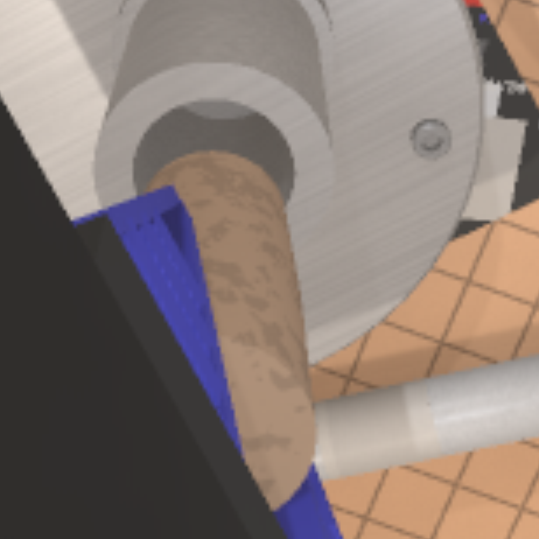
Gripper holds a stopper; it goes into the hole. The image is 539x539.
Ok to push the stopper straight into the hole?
Yes. It's lined up and straight, so guide it straight in.

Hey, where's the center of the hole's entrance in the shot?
(213, 173)

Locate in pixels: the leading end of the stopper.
(212, 216)

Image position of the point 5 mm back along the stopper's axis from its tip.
(210, 249)

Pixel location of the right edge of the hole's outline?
(294, 179)

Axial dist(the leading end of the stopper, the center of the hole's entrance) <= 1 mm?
no

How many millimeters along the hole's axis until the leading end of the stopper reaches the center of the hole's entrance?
7.3 mm

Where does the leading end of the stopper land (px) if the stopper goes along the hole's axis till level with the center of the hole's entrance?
(215, 175)

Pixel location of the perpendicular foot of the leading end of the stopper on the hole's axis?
(210, 215)

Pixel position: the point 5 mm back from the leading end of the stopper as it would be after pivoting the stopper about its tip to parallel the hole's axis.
(210, 249)
